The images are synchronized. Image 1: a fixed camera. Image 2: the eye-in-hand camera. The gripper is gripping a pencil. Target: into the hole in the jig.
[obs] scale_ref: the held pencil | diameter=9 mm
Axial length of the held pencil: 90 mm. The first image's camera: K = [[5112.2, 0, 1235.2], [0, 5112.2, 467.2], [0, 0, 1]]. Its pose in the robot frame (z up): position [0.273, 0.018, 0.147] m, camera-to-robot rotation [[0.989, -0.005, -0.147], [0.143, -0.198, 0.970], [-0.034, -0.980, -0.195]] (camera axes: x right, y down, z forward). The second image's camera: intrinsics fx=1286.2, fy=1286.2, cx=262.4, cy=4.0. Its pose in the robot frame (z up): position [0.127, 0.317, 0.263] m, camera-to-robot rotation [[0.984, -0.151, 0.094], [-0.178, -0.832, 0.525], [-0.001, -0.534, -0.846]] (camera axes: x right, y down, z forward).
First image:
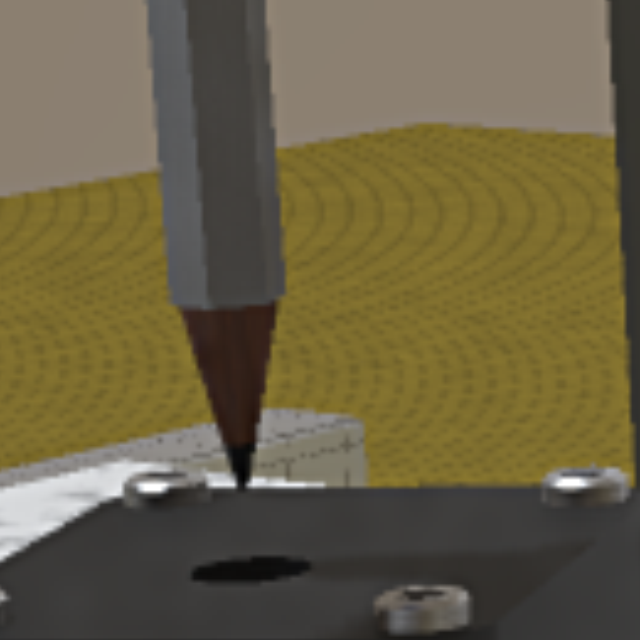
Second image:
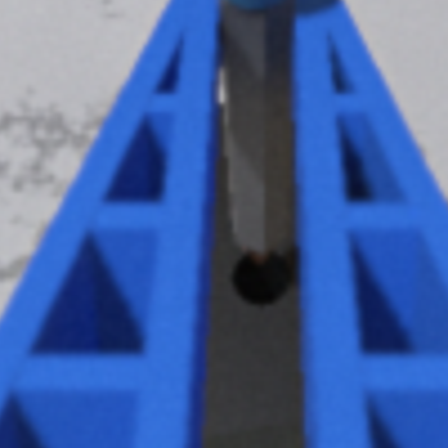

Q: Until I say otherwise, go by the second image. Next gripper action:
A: It's lined up and straight, so slide it straight in.
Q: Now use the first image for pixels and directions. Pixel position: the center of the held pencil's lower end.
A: [242, 488]
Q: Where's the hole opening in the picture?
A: [250, 570]
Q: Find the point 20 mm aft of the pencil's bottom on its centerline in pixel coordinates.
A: [223, 232]
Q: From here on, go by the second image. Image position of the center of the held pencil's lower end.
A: [260, 262]
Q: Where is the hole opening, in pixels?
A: [261, 277]
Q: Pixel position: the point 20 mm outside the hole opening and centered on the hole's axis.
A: [260, 229]
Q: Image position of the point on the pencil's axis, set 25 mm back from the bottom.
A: [259, 197]
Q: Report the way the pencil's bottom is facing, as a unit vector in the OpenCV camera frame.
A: [0.00, 0.53, 0.85]
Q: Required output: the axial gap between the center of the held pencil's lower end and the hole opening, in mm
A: 6.4
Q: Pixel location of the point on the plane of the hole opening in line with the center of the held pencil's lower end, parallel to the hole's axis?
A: [260, 276]
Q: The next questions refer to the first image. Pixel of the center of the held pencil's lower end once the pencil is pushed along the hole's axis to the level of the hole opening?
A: [248, 569]
